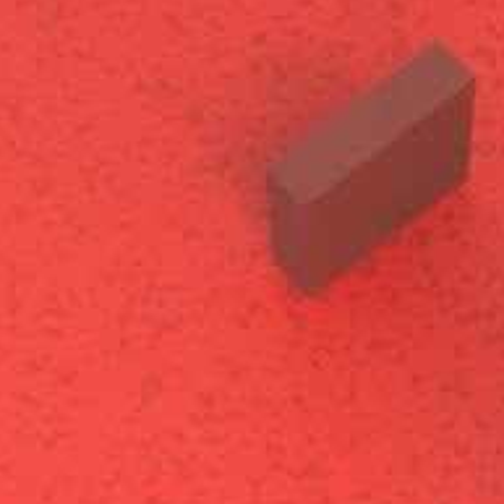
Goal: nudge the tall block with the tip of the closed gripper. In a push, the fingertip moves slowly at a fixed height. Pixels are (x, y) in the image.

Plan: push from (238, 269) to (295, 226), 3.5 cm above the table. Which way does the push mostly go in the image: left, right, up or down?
right

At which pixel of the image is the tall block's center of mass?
(371, 173)

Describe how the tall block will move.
It slides along with almost no turn.
